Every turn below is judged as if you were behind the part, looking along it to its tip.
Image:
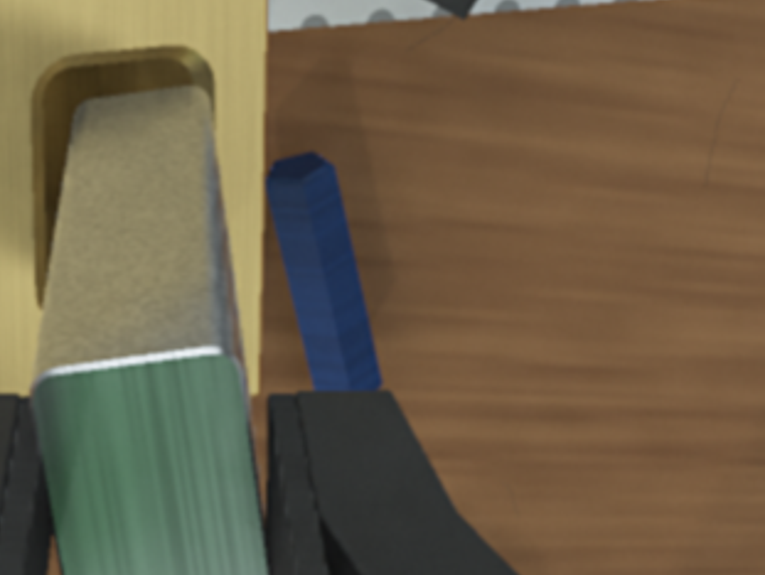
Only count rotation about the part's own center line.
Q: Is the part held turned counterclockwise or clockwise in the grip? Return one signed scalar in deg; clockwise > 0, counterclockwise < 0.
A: -7.9
